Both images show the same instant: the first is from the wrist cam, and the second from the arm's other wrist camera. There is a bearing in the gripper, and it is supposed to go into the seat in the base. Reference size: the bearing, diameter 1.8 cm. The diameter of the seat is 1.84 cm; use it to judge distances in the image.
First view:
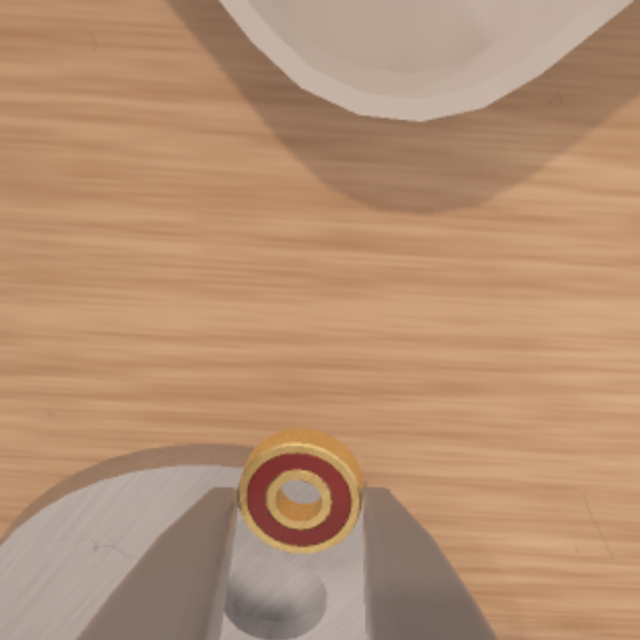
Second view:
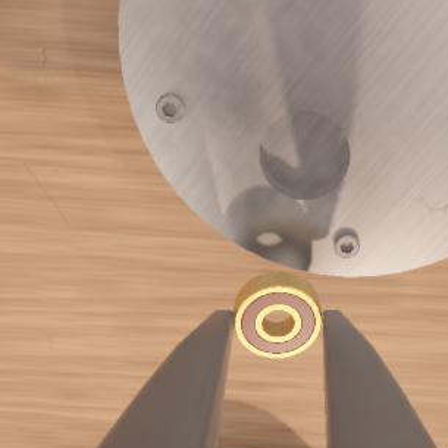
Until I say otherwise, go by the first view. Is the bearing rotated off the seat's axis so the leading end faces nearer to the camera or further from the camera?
Further
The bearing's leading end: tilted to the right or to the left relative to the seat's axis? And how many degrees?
Right, 5°
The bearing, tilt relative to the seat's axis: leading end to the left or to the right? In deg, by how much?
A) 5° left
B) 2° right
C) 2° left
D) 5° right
D
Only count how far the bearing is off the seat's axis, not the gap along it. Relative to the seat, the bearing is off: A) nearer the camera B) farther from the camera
A
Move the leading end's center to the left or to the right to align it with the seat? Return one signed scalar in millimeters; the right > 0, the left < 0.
-3
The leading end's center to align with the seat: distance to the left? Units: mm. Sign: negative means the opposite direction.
3
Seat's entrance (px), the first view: (274, 599)
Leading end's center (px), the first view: (303, 483)
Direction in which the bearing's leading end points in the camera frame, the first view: [0.08, -0.46, 0.89]
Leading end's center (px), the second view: (276, 308)
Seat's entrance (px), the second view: (304, 156)
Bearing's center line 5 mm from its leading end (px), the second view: (278, 322)
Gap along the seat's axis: 10 mm
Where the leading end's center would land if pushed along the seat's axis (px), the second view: (278, 287)
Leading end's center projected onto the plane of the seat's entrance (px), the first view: (305, 451)
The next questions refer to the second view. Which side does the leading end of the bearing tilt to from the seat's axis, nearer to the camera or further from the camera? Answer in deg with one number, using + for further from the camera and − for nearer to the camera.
-5
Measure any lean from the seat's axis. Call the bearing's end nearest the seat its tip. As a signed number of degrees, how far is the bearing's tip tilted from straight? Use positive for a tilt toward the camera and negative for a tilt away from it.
+5°
